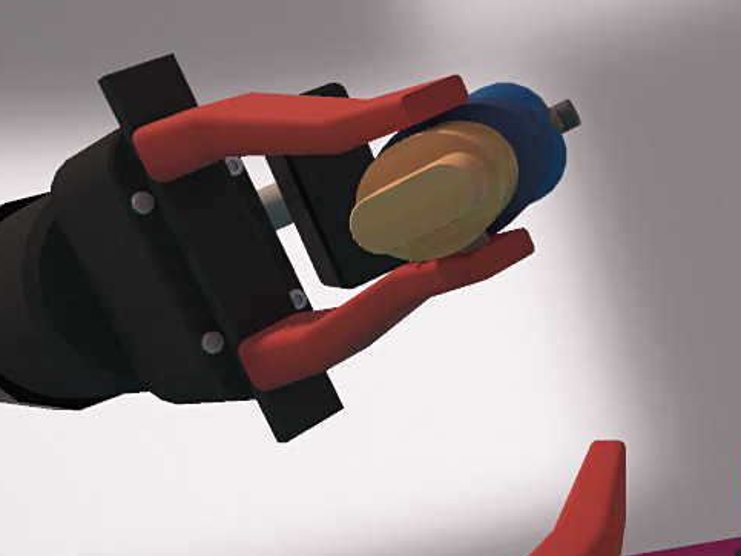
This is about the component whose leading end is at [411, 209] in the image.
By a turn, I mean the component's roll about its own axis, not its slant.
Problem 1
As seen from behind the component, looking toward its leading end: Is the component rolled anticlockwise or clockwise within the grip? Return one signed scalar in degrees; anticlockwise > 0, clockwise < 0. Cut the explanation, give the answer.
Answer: -4.4

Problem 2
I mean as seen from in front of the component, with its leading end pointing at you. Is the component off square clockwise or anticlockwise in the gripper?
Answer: Anticlockwise

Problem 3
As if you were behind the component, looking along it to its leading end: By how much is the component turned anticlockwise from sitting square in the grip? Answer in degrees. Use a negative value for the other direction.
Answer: -4.4
